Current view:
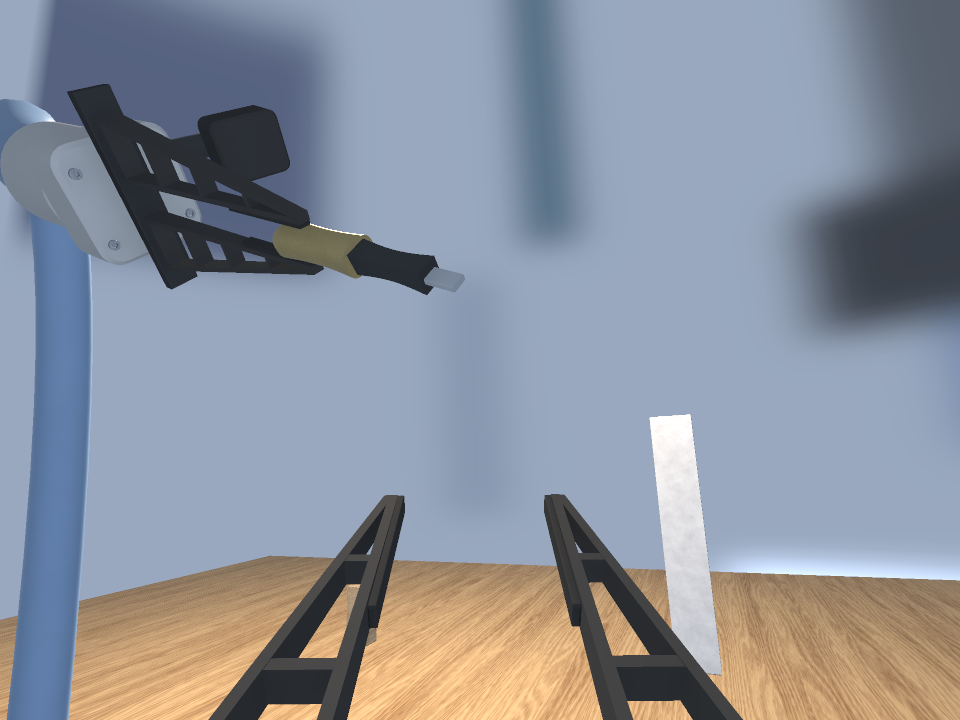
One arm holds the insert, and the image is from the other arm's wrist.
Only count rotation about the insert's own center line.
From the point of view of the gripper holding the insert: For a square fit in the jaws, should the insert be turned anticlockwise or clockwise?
anticlockwise
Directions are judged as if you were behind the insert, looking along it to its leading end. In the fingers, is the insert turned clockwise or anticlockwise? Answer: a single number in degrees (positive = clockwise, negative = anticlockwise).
15.4
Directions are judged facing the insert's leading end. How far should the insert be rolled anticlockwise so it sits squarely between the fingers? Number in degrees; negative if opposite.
-15.4
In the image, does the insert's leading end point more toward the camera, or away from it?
toward
